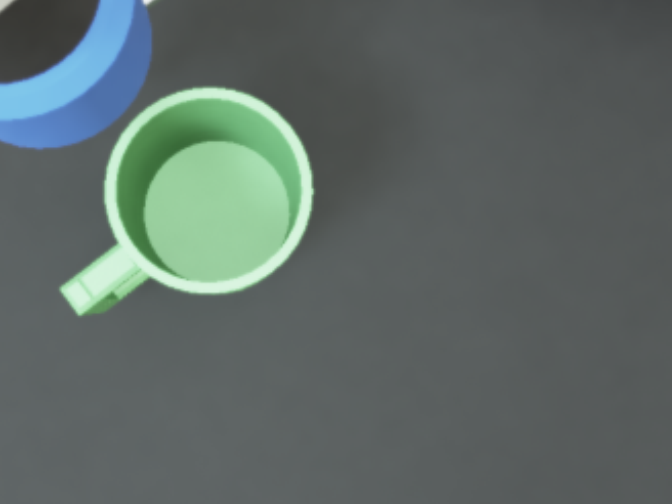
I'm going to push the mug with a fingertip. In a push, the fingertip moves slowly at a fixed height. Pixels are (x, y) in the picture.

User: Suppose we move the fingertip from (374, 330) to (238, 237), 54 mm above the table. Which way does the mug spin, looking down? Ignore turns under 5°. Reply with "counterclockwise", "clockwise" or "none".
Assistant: none
